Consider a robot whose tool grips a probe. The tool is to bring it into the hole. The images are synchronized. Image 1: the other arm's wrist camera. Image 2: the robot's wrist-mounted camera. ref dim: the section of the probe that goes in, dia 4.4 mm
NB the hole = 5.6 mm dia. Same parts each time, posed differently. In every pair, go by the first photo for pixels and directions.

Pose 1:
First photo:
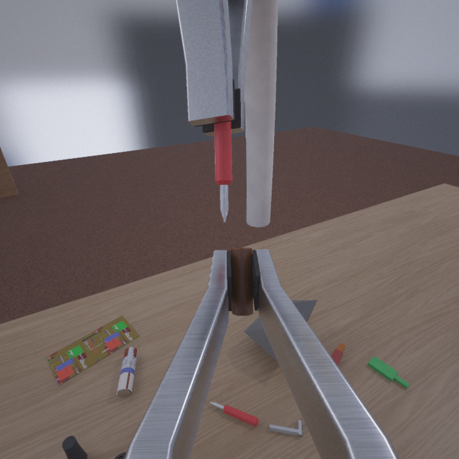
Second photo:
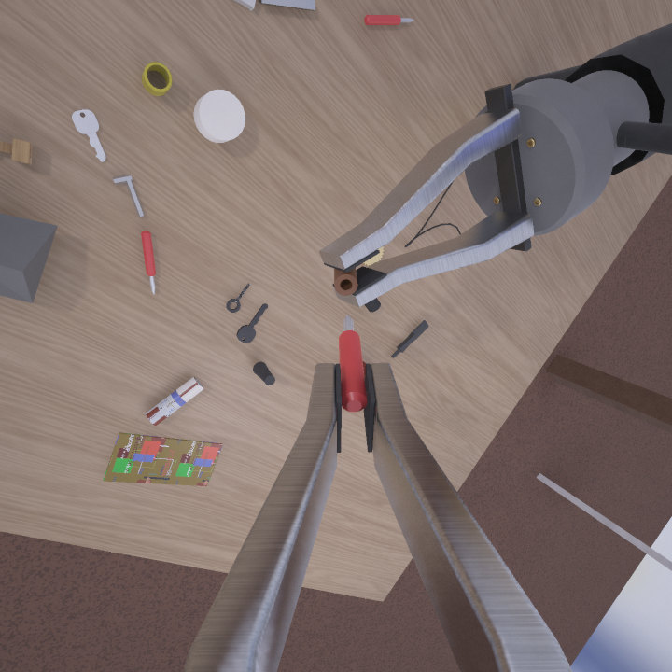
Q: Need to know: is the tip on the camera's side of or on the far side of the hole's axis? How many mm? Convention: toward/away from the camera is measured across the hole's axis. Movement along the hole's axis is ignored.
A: 2 mm to the far side
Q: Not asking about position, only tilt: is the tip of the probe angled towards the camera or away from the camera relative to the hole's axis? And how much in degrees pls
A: 0 deg
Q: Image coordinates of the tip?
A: x=224, y=222
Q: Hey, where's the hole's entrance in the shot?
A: x=241, y=248
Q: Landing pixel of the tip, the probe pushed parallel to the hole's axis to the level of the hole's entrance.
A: x=225, y=248

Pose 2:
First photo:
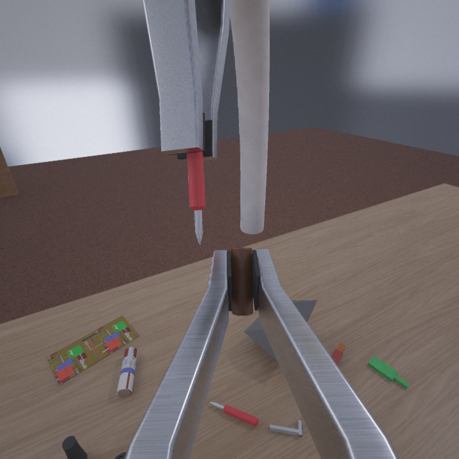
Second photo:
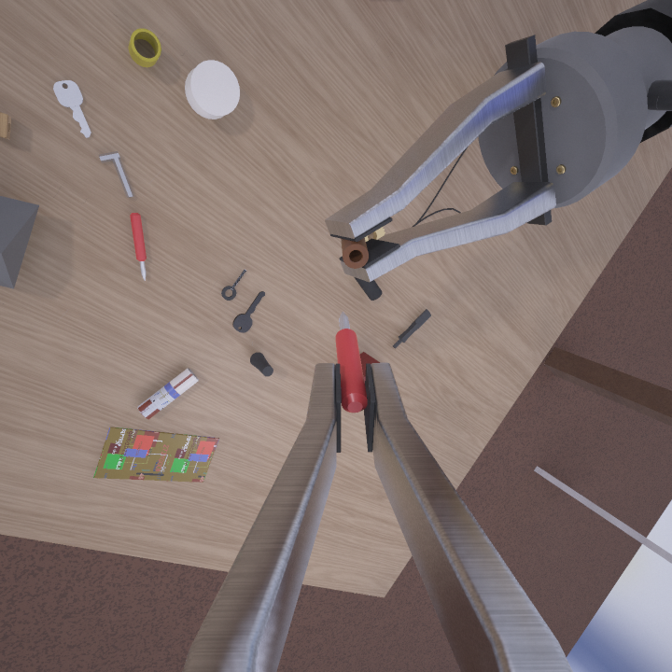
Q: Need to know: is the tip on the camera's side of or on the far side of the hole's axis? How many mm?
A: 15 mm to the far side
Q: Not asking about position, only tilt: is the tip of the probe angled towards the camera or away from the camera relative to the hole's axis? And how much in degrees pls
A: 1 deg away
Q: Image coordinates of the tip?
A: x=199, y=244
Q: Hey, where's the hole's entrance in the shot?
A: x=241, y=248
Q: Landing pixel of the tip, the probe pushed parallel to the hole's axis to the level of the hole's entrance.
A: x=199, y=247

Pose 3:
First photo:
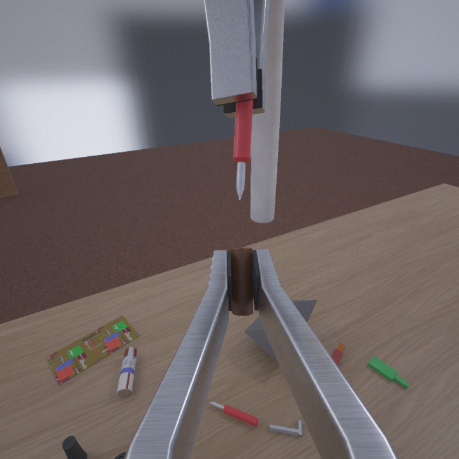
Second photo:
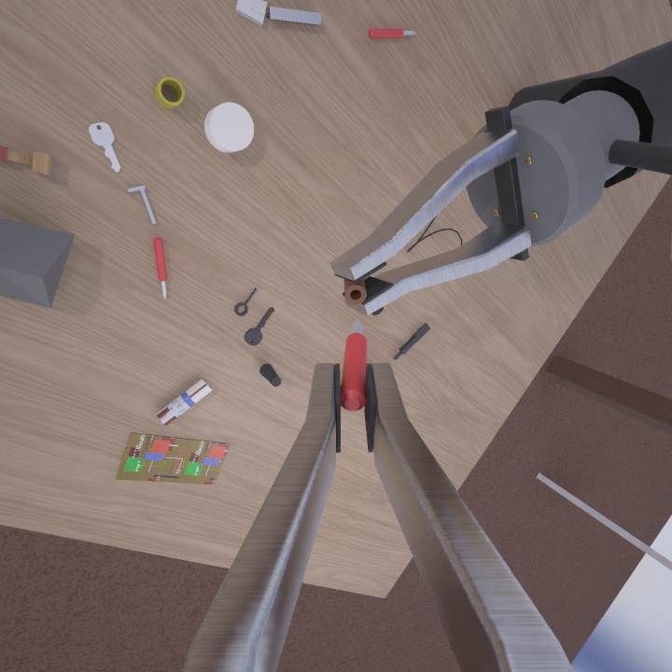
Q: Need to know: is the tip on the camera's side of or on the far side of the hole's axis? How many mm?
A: 0 mm
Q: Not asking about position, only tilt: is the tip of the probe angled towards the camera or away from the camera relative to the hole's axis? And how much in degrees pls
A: 4 deg towards
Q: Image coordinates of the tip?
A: x=239, y=199
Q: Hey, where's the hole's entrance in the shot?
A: x=241, y=248
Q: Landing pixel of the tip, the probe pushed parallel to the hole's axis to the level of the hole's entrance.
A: x=240, y=248

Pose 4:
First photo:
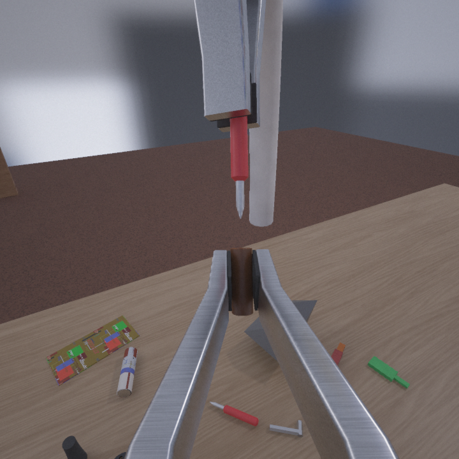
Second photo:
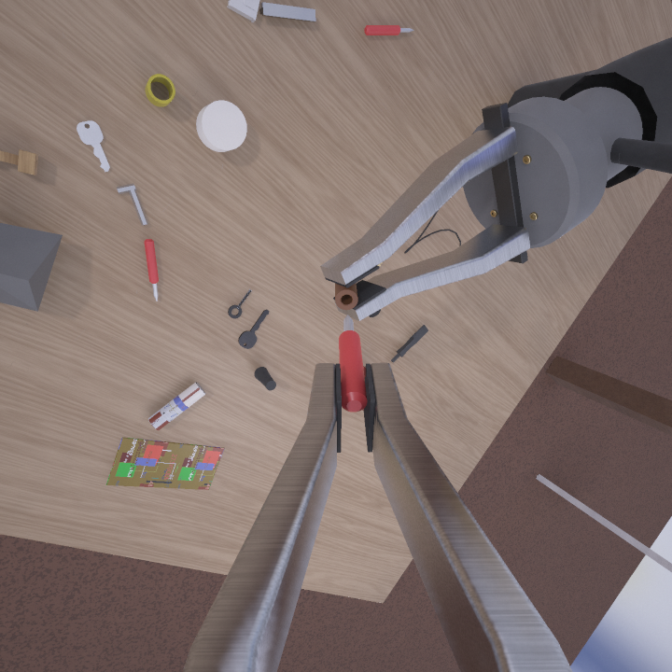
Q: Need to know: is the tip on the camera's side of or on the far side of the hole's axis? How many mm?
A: 0 mm
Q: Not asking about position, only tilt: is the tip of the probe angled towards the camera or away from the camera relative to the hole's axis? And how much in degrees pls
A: 0 deg
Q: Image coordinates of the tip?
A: x=240, y=218
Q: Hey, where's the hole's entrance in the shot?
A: x=241, y=248
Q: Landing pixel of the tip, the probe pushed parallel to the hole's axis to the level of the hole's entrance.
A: x=241, y=248
